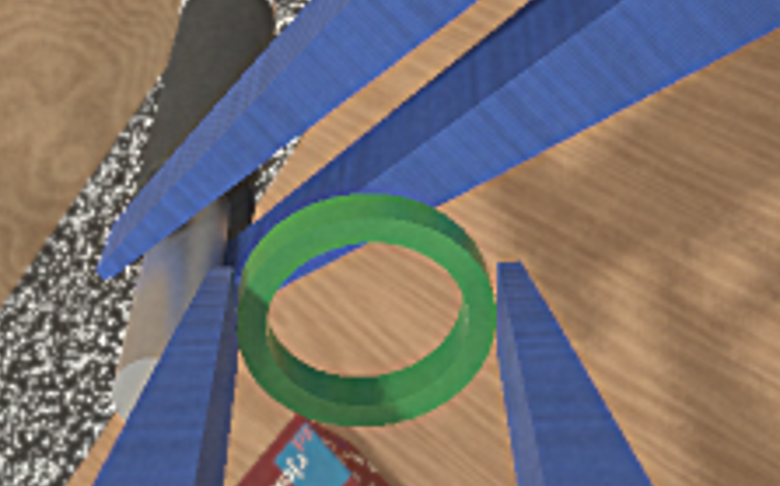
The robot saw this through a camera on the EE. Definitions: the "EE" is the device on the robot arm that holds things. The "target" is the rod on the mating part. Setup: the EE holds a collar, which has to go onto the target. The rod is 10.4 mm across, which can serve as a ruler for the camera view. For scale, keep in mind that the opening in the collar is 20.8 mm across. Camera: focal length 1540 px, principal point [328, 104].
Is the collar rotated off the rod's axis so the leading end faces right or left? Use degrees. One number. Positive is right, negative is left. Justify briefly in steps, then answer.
Leading end at [364, 299]
10 mm back along its center line: [371, 358]
If it were straight, that would be at [364, 353]
The difference has a component of 6.9 px right
At about 10.03 px/mm, that's 6.9 / 10.03 = 0.7 mm
Its tail end leans asin(0.7 / 10) = 4° that way, so its leading end points left
Final answer: -4
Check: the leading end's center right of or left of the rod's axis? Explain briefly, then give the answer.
Leading end at [364, 299], rod at [157, 396]
Gap along the axis ≈ 4.6 mm
Pushed straight on, it lands at [363, 276]
Its miss has a component of 193.7 px right
Scale that way ≈ 9.08 px/mm
Offset = 193.7 / 9.08 = 21.3 mm
Final answer: Right
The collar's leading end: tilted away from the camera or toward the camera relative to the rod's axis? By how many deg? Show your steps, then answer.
Leading end at [364, 299]
10 mm back along its center line: [371, 358]
If it were straight, that would be at [364, 353]
The difference has a component of 5.1 px away from the camera
At about 8.41 px/mm, that's 5.1 / 8.41 = 0.6 mm
Its tail end leans asin(0.6 / 10) = 3° that way, so its leading end points toward the camera
Final answer: 3 degrees toward
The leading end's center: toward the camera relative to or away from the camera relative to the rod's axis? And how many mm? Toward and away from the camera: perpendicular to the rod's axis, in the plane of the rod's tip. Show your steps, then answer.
Leading end at [364, 299], rod at [157, 396]
Gap along the axis ≈ 4.6 mm
Pushed straight on, it lands at [363, 276]
Its miss has a component of 137.5 px toward the camera
Scale that way ≈ 7.61 px/mm
Offset = 137.5 / 7.61 = 18.1 mm
Final answer: 18.1 mm toward
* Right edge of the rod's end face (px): [203, 400]
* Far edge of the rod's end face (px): [155, 433]
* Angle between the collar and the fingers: 8 degrees
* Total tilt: 5 degrees
